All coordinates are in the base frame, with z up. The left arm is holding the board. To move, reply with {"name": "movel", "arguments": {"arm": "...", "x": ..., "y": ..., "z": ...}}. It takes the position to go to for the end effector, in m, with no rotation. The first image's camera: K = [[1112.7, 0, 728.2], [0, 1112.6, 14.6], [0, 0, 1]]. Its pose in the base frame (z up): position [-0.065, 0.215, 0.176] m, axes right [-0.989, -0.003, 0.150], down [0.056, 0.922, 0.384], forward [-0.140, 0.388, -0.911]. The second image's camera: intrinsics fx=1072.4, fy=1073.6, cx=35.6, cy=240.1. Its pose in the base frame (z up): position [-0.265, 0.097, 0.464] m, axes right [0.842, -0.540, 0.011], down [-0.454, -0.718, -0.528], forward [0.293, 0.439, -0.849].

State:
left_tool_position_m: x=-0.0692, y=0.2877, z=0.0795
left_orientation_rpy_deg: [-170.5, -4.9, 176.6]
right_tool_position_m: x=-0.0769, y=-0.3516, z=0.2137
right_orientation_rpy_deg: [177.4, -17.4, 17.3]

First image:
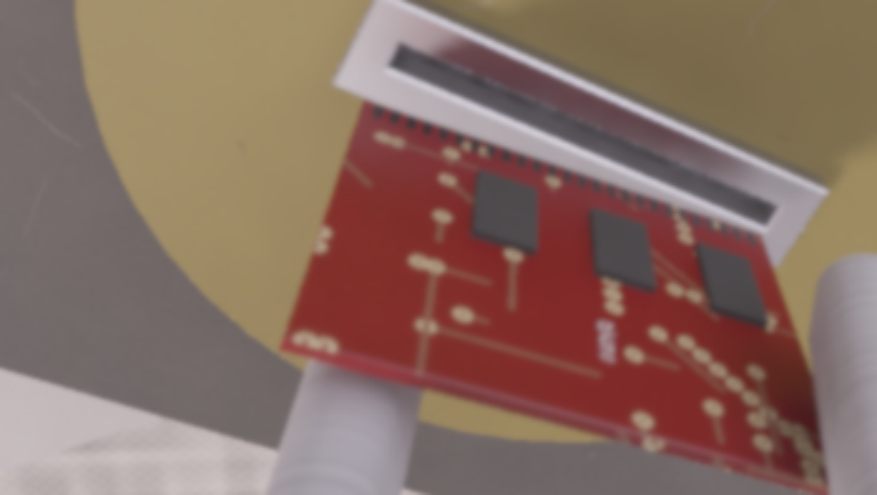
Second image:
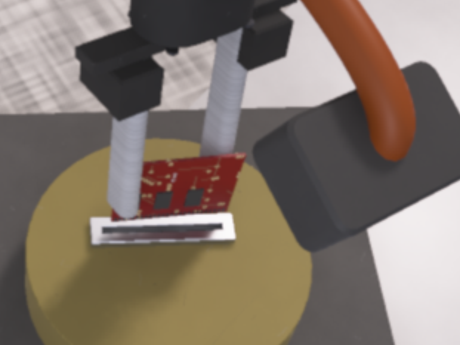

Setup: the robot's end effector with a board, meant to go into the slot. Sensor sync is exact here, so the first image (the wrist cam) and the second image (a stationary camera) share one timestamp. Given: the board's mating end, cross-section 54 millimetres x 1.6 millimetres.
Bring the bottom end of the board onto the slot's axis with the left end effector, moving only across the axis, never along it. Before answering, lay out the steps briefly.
Now at x=-0.0692, y=0.2877, z=0.0795
Move by x=-0.0033, y=-0.0008, z=0.0000
x: -0.0692 - 0.0033 = -0.0725
y: 0.2877 - 0.0008 = 0.2869
z: 0.0795 + 0.0000 = 0.0795
Answer: {"name": "movel", "arguments": {"arm": "left", "x": -0.0725, "y": 0.2869, "z": 0.0795}}
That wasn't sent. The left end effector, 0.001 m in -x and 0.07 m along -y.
{"name": "movel", "arguments": {"arm": "left", "x": -0.0702, "y": 0.2177, "z": 0.0795}}
